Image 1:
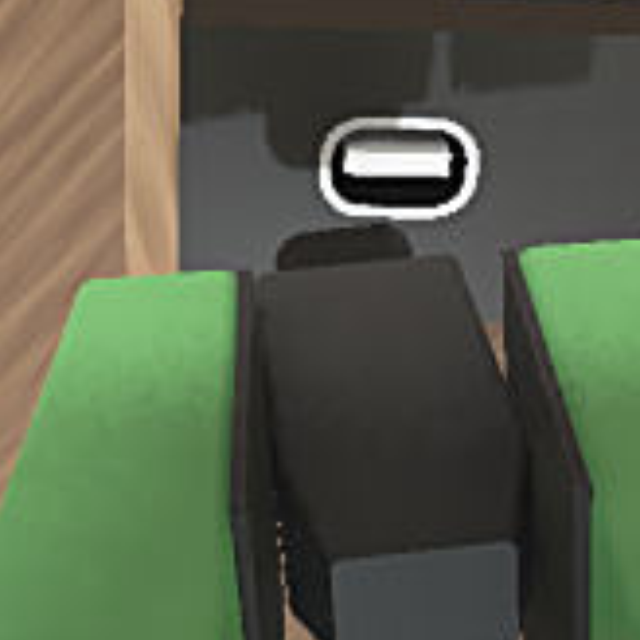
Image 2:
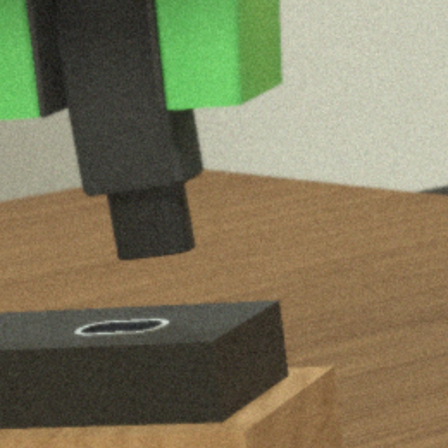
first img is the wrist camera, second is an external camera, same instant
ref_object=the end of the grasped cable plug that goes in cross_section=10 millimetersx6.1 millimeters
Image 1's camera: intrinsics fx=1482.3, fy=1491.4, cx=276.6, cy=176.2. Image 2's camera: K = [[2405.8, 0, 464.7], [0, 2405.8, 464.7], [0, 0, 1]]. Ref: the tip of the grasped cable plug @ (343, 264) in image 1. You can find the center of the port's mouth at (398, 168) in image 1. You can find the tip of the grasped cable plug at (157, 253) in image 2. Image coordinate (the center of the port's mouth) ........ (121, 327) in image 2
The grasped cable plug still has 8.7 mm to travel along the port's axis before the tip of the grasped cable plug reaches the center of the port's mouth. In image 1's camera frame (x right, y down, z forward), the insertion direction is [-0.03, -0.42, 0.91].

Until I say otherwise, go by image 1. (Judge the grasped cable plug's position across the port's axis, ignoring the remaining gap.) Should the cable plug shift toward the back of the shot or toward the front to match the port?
Toward the front
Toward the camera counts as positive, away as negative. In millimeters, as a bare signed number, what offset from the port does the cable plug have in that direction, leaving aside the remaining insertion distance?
-2.6
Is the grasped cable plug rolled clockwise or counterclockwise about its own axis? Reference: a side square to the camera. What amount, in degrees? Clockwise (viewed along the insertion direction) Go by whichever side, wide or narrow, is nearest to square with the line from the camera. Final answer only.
Clockwise, 8 deg
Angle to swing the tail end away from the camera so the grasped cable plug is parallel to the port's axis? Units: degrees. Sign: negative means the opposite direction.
-1
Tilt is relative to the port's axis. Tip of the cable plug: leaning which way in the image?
Left
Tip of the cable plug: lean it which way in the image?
Right
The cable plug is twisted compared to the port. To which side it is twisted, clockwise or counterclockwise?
Counterclockwise
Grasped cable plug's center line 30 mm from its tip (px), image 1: (407, 527)
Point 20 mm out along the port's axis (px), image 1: (429, 296)
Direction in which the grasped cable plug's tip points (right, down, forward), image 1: [-0.07, -0.42, 0.90]
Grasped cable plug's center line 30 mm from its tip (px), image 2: (115, 20)
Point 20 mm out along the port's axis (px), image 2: (100, 173)
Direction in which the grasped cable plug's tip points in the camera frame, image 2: [0.14, 0.96, 0.24]
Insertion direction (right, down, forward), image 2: [0.10, 0.96, 0.26]
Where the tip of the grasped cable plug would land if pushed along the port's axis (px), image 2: (165, 319)
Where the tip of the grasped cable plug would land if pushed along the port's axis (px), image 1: (336, 211)
